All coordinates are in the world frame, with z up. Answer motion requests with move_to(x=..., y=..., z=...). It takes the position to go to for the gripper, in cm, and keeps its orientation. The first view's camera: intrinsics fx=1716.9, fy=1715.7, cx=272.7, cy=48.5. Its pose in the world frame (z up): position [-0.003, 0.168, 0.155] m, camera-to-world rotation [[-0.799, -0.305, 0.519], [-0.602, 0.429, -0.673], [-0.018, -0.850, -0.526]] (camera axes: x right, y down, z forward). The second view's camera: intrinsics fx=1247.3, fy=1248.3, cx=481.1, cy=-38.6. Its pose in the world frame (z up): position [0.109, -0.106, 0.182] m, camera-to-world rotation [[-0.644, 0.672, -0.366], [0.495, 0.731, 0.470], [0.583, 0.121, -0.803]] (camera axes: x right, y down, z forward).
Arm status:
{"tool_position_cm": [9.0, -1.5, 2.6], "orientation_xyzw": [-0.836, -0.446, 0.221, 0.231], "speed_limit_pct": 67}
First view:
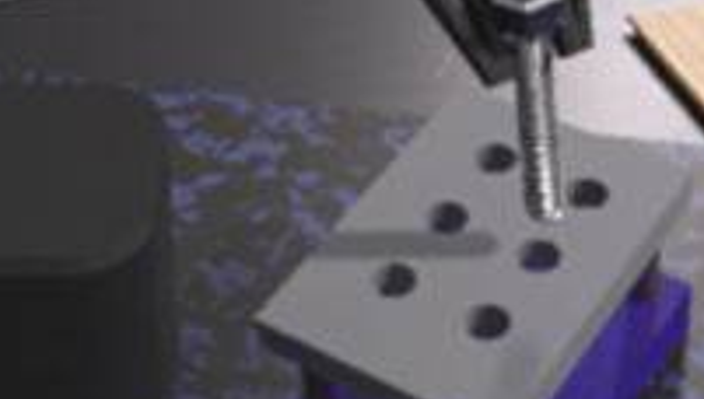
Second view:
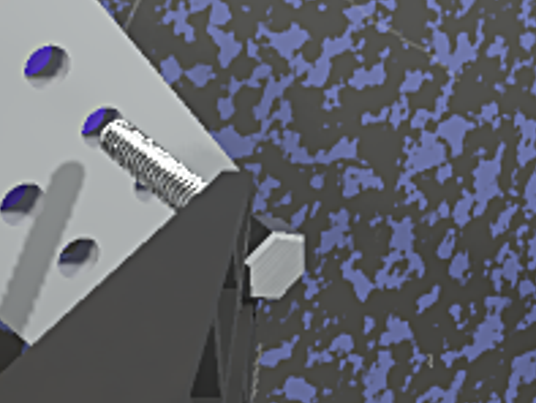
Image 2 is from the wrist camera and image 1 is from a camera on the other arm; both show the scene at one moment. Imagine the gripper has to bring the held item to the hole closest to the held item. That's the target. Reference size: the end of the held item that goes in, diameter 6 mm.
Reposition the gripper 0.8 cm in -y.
move_to(x=9.0, y=-2.3, z=2.6)
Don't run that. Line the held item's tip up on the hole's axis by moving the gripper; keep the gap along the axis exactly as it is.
move_to(x=9.0, y=-1.2, z=2.5)
